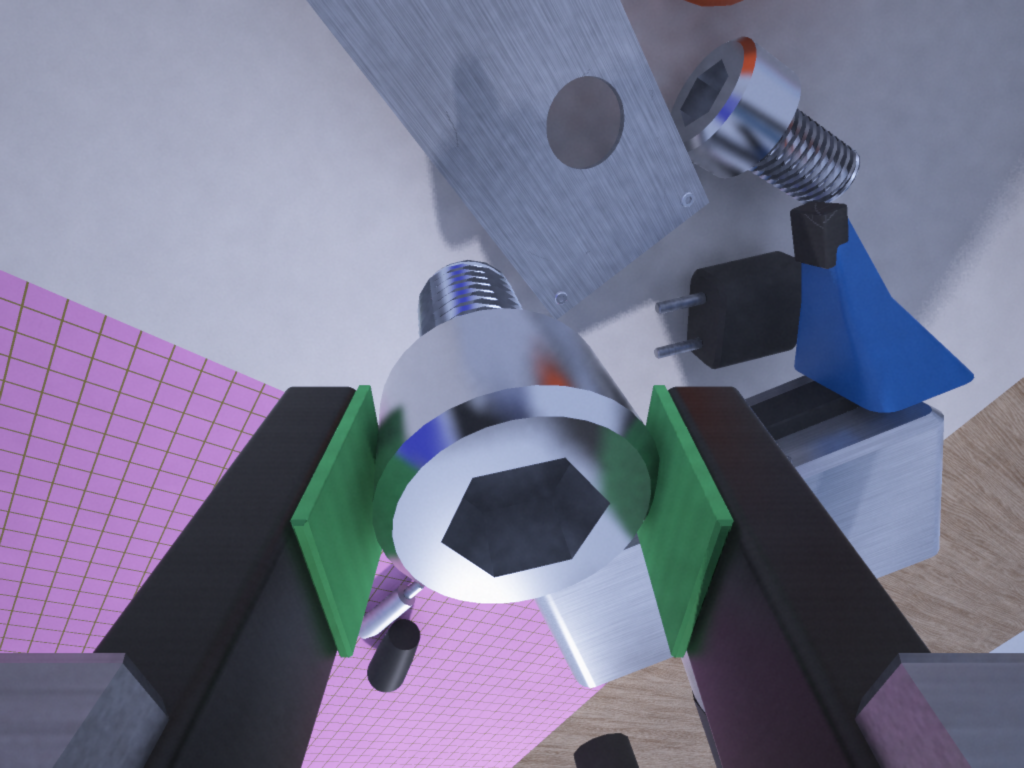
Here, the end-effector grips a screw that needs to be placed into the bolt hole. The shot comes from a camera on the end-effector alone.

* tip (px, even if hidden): (467, 306)
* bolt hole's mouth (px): (585, 124)
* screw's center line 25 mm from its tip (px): (484, 368)
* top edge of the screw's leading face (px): (464, 262)
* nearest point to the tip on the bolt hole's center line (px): (662, 139)
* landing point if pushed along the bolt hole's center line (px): (447, 248)
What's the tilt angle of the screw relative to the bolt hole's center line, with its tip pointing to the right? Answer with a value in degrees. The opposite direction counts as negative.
1.1
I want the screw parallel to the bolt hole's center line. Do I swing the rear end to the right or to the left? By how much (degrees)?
1.1 degrees right
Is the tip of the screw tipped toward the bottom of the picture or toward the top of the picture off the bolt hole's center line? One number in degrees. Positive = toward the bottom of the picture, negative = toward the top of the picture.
-0.6
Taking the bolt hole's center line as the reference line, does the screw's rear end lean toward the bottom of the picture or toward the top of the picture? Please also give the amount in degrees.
0.6 degrees down
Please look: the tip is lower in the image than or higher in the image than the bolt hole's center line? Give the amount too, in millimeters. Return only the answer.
30 mm lower
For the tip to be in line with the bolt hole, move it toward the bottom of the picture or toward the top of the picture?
up
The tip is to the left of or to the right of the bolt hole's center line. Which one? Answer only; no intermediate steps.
left
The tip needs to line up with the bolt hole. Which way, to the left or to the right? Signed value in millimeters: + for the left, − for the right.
-37
